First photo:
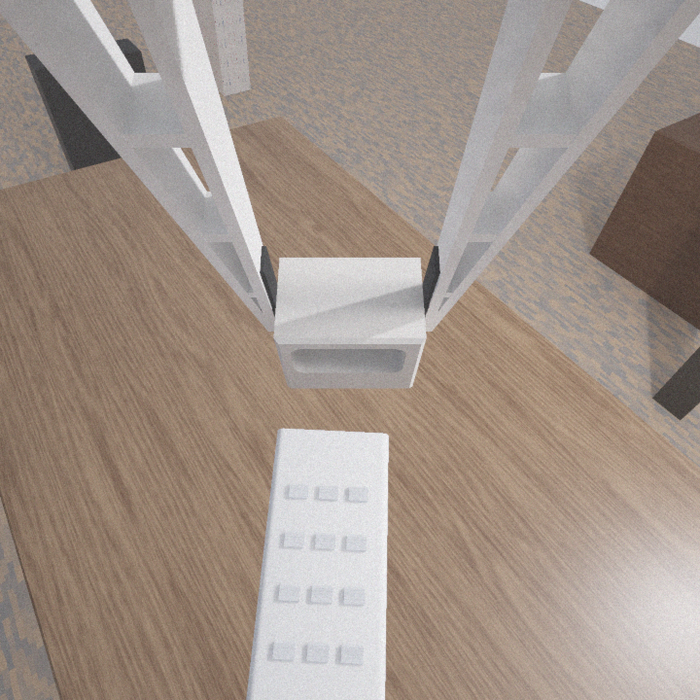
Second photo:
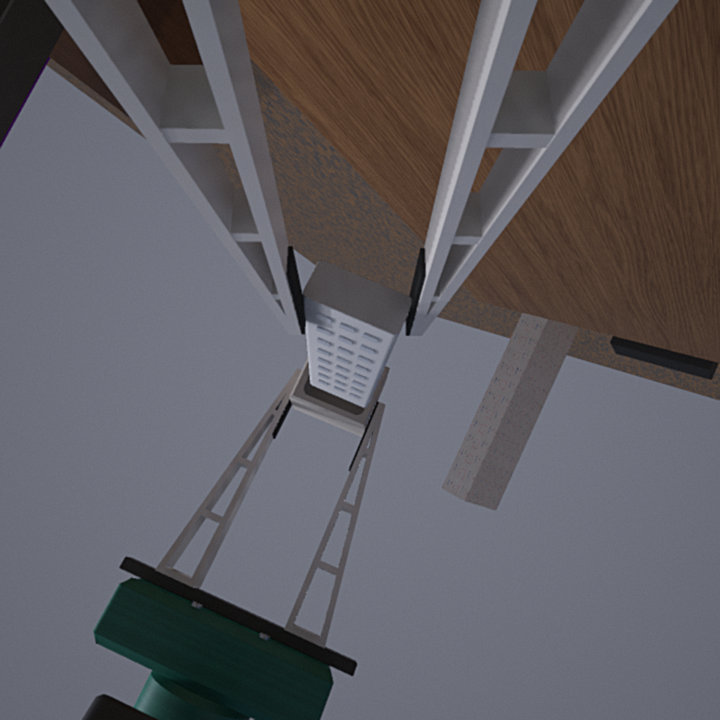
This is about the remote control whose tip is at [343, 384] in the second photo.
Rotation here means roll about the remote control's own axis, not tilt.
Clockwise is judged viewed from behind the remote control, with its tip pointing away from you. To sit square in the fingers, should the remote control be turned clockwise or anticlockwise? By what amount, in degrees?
Anticlockwise, 23°

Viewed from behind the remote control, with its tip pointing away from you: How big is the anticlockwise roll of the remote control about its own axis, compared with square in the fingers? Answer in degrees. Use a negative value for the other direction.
-23

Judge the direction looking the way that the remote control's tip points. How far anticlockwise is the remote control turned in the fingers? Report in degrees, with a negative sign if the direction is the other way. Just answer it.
-23
